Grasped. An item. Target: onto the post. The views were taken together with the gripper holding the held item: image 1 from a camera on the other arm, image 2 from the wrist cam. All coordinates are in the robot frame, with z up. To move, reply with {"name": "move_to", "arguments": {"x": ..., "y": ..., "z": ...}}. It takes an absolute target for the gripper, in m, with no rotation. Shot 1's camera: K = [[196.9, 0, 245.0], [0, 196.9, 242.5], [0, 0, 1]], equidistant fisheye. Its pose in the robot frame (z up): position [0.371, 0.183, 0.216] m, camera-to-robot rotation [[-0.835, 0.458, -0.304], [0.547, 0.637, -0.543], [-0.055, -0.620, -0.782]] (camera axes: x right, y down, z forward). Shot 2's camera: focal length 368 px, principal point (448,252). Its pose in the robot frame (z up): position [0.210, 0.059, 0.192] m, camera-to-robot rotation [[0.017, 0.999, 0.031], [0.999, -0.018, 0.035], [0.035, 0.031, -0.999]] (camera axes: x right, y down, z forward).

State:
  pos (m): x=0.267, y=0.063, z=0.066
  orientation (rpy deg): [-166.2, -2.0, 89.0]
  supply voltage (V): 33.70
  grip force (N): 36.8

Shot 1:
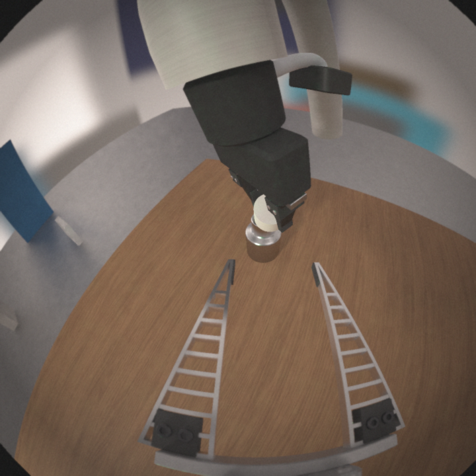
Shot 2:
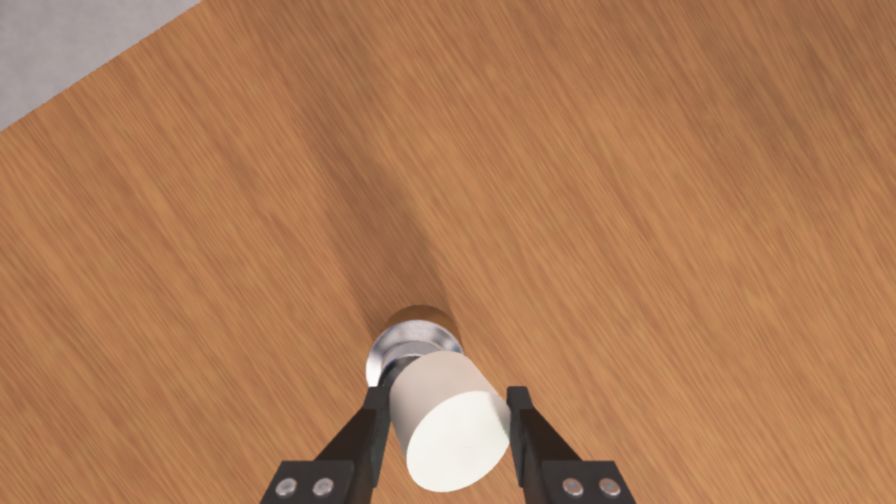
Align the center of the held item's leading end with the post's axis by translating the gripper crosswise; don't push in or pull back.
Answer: {"name": "move_to", "arguments": {"x": 0.269, "y": 0.055, "z": 0.066}}
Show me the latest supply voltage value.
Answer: 33.70 V
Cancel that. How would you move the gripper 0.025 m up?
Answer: {"name": "move_to", "arguments": {"x": 0.267, "y": 0.063, "z": 0.091}}
